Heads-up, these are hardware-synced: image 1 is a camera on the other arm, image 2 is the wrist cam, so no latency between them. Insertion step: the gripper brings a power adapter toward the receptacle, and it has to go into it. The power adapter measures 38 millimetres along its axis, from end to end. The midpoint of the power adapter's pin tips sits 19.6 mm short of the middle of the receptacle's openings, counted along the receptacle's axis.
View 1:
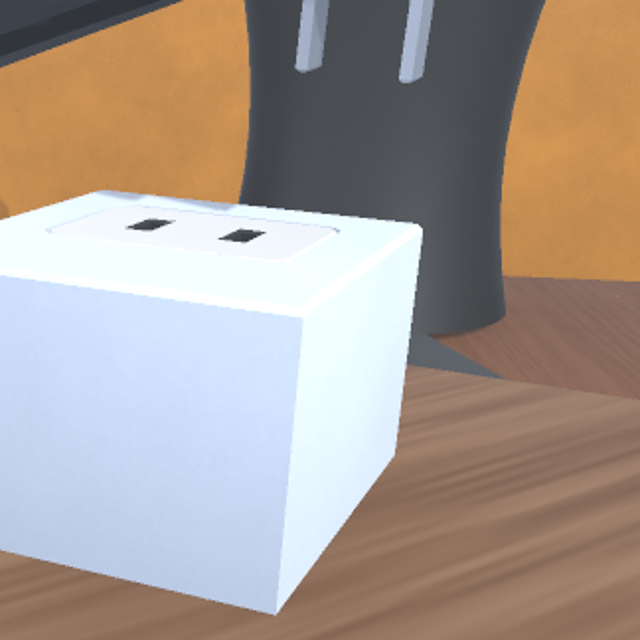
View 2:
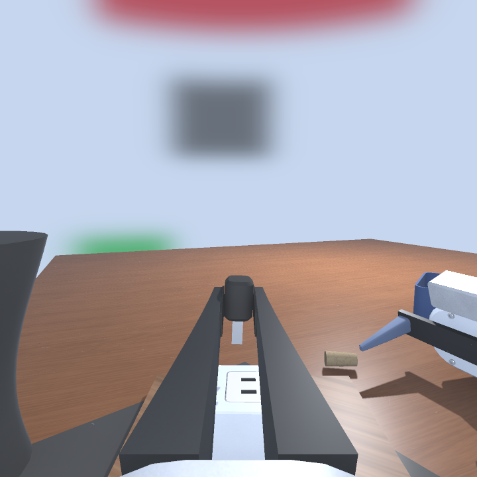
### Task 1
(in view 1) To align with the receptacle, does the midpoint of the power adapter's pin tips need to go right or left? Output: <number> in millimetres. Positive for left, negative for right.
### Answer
18.6

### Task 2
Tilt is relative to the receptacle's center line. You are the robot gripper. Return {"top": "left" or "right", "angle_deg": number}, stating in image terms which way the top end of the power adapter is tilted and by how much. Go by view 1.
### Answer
{"top": "right", "angle_deg": 1.5}

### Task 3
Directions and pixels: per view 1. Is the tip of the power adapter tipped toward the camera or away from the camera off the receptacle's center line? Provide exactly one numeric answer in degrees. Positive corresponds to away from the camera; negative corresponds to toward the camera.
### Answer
2.7

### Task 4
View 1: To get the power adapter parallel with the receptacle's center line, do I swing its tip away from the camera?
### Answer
No

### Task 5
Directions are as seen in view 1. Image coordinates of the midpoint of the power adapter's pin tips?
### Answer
(358, 75)

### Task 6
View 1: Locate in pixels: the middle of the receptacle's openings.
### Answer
(195, 230)

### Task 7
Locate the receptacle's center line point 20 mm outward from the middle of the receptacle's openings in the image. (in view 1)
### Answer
(205, 65)

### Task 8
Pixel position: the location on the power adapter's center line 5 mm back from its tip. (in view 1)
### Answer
(364, 31)

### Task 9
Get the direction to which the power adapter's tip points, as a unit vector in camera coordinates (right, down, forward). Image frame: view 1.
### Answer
[-0.06, 0.91, 0.41]

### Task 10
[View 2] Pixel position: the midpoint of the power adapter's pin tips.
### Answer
(236, 340)

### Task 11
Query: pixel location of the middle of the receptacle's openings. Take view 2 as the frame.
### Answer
(248, 385)

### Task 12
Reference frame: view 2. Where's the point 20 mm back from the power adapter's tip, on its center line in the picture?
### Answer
(238, 308)

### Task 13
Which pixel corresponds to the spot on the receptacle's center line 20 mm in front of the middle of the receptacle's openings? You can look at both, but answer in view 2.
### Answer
(248, 352)

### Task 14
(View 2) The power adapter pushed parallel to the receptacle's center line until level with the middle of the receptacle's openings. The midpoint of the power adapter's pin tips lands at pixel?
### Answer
(236, 370)

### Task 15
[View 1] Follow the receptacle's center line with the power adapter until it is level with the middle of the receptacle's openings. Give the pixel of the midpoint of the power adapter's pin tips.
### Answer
(342, 236)

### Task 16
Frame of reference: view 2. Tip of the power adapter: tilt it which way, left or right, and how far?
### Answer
2.1° to the right

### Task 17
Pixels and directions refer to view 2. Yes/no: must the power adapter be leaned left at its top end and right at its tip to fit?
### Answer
yes

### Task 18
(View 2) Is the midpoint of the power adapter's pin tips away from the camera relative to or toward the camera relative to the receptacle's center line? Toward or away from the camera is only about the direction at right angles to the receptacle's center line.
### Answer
Away

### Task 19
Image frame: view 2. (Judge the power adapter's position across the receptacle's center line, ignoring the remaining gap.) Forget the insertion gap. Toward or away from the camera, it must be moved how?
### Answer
Toward the camera
